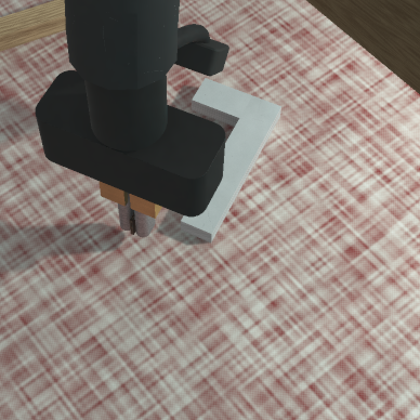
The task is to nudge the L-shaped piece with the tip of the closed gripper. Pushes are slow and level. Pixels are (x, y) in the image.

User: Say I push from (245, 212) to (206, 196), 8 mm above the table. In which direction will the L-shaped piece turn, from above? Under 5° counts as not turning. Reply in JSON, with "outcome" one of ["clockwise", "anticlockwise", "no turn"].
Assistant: {"outcome": "clockwise"}
